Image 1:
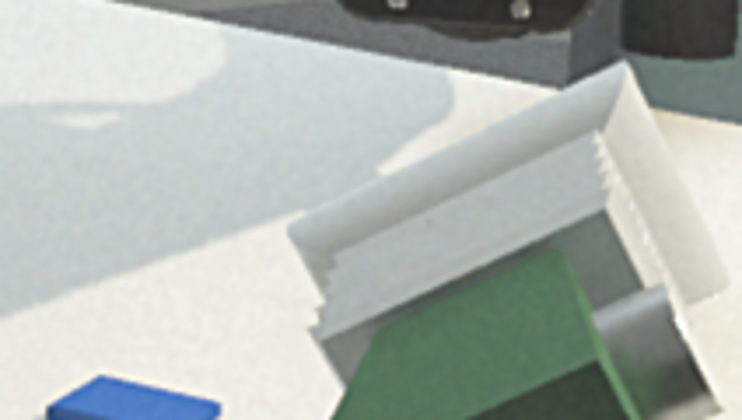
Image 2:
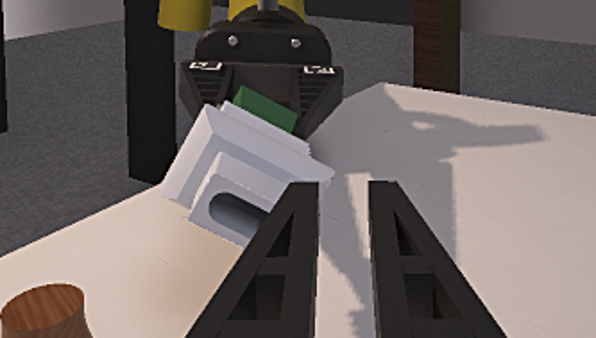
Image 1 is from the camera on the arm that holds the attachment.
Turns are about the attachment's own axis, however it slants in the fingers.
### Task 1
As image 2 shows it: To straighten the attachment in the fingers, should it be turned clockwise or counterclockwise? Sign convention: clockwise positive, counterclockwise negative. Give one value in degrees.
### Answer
-25.7

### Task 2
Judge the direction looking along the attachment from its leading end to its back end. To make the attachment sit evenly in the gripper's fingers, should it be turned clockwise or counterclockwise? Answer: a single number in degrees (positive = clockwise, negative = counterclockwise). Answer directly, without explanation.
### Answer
-25.7

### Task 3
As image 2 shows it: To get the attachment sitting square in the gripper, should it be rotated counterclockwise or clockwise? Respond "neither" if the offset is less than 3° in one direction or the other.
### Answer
Counterclockwise
